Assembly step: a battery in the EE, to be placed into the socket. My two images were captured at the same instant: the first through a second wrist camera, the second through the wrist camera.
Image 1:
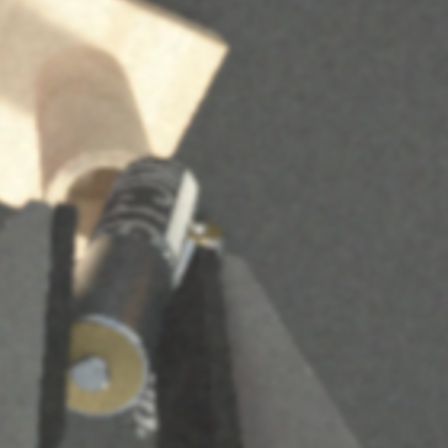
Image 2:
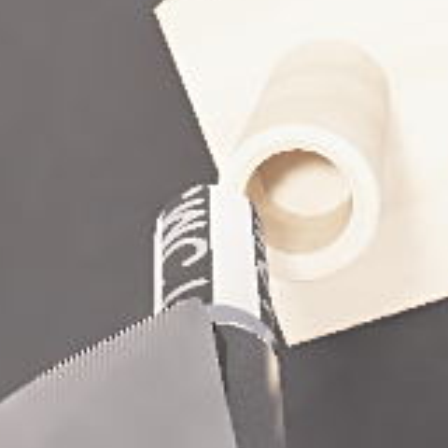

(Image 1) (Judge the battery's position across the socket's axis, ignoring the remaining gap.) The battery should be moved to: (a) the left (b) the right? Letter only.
a
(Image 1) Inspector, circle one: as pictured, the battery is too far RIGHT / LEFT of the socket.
Right
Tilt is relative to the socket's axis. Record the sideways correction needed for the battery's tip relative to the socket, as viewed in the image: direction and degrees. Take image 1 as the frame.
Left, 13.6°
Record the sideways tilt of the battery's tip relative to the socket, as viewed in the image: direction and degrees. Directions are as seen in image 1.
Right, 13.6°
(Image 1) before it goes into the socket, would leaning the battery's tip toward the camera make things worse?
no
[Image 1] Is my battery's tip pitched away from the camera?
Yes.
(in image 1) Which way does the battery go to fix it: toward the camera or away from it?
Away from the camera, 4 mm.
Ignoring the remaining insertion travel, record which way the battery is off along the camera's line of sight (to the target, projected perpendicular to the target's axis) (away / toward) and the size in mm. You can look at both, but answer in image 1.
Toward, 4 mm
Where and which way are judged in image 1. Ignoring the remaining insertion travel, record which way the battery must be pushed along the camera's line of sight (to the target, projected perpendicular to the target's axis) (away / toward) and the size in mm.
Away, 4 mm
